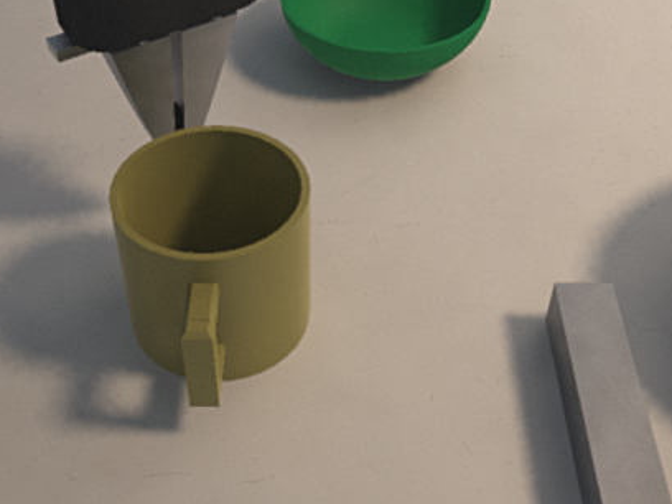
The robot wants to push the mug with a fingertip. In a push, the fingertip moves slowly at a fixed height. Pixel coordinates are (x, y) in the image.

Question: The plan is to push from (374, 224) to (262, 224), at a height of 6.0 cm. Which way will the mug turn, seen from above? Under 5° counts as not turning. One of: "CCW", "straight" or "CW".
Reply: straight
